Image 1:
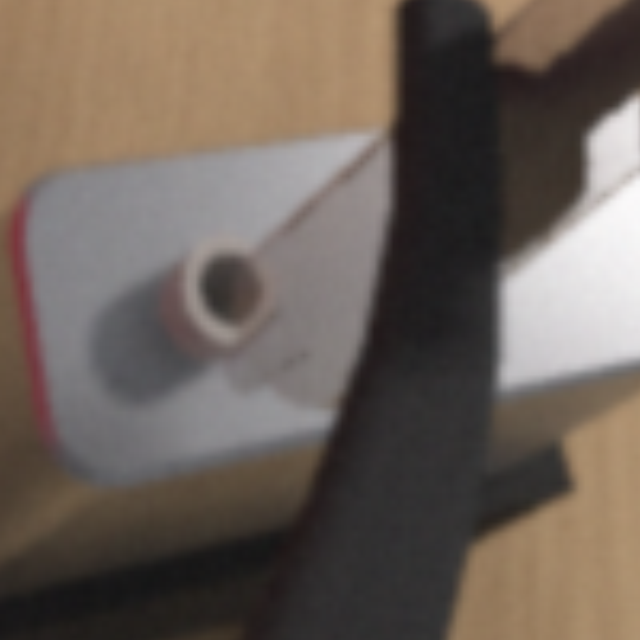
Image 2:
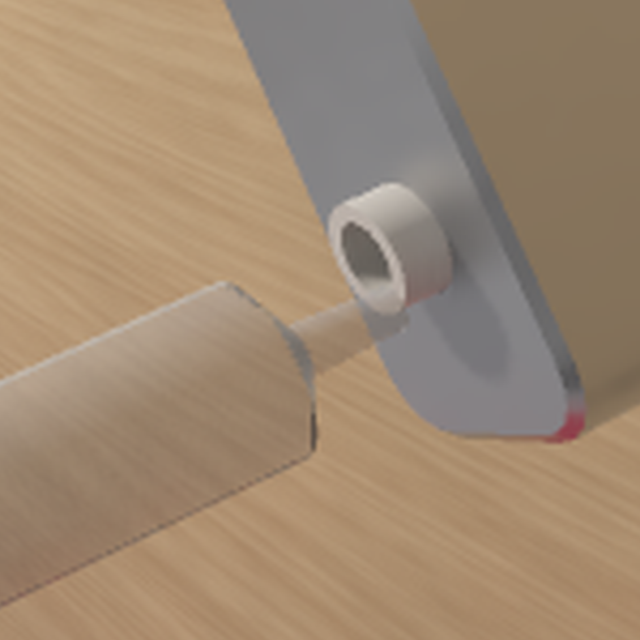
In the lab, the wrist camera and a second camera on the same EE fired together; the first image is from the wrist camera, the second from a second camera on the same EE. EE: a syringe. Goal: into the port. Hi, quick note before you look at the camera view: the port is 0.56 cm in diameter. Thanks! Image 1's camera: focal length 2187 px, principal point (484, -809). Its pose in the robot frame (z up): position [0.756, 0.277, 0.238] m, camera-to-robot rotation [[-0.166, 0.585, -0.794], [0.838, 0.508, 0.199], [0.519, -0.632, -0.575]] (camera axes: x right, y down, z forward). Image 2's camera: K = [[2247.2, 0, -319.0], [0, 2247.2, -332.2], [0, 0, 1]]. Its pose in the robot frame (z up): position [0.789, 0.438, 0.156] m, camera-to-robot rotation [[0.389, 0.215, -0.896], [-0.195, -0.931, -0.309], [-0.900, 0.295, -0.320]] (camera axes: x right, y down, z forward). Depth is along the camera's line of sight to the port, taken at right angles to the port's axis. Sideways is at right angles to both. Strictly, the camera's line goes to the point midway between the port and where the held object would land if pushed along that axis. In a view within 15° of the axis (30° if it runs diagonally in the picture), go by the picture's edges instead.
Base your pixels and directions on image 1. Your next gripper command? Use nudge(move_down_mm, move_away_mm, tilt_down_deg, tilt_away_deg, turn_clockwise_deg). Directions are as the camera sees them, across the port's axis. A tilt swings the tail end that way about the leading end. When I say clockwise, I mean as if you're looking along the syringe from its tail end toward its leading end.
nudge(-5.6, 4.8, 3, -1, 0)
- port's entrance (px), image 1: (230, 288)
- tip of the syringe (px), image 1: (241, 374)
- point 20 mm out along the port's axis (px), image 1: (352, 195)
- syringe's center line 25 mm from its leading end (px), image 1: (400, 240)
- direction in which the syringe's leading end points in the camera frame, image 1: [-0.51, 0.67, 0.55]
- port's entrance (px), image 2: (365, 259)
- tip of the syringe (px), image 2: (394, 307)
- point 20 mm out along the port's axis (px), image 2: (133, 369)
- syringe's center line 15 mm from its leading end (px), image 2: (209, 394)
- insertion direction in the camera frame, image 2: [0.90, -0.29, 0.32]
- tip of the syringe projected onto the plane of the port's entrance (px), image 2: (433, 289)
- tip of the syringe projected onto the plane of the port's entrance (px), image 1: (222, 387)
